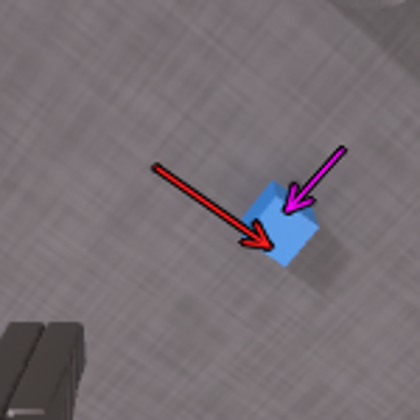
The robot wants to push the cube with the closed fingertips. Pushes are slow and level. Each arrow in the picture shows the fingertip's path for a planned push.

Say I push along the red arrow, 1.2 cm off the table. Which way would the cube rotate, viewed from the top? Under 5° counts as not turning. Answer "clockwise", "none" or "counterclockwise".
counterclockwise
